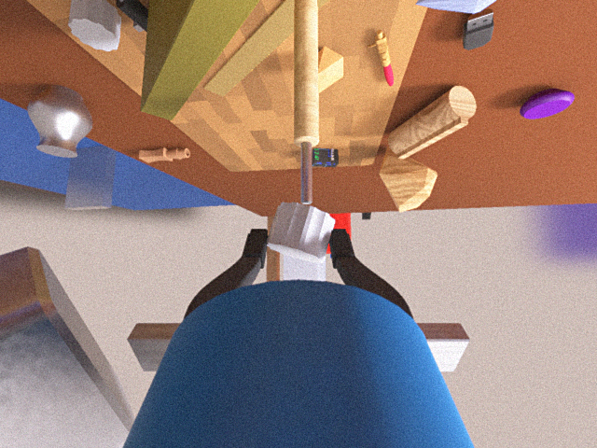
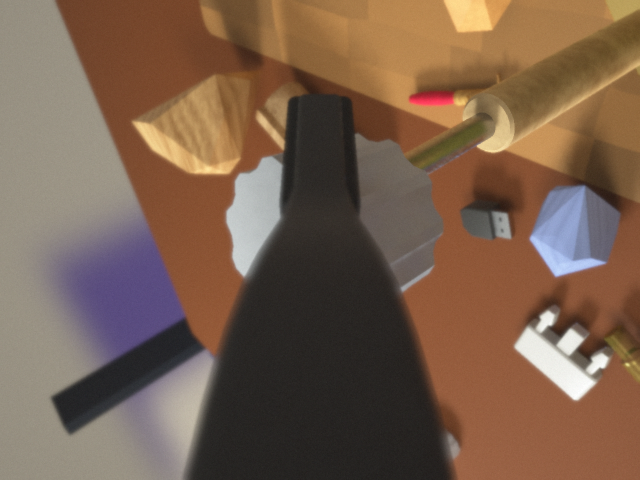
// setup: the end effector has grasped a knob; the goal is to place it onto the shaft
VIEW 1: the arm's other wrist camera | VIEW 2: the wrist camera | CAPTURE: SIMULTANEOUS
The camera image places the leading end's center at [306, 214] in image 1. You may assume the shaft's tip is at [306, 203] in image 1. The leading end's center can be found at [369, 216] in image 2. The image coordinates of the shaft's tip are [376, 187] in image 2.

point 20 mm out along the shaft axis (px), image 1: [306, 245]
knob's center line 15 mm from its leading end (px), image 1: [296, 245]
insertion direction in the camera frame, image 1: [0.00, -0.99, 0.14]
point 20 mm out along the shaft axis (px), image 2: [284, 239]
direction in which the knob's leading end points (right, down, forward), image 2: [0.66, -0.30, 0.69]
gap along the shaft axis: 6.2 mm
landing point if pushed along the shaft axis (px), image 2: [396, 199]
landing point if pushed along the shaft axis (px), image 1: [306, 201]
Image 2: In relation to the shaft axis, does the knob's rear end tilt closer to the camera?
yes
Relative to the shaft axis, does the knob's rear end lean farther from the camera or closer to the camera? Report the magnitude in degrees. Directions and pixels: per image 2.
closer, 17 degrees
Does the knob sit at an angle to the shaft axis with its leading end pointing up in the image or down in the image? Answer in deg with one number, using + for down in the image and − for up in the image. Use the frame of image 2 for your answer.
5
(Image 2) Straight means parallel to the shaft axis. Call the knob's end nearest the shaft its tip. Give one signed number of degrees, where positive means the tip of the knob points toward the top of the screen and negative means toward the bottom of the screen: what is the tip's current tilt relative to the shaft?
-5
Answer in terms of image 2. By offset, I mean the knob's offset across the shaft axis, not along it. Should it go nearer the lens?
No
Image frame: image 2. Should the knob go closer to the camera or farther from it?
Farther
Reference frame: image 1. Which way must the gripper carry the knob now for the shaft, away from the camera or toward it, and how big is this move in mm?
Away from the camera, 4.7 mm.
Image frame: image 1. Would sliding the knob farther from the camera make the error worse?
No
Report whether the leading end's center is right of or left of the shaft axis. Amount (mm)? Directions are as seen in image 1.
left, 0.1 mm
